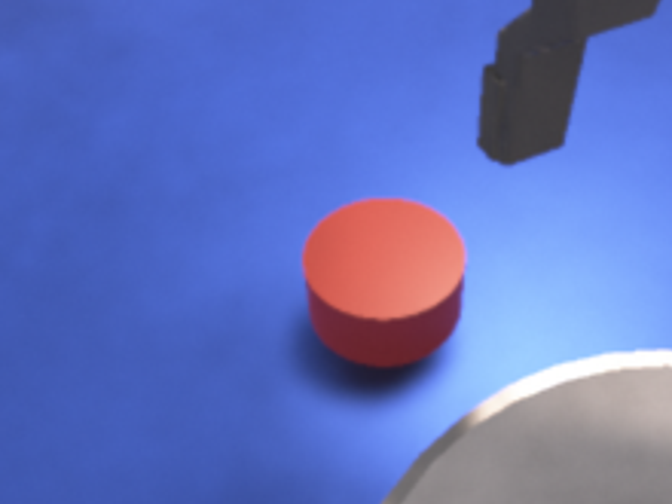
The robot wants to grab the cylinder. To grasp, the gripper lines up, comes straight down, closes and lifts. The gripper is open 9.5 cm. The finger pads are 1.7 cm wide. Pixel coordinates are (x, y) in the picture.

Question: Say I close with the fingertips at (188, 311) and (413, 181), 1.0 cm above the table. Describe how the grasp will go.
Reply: A finger catches its edge, and pushes it aside.
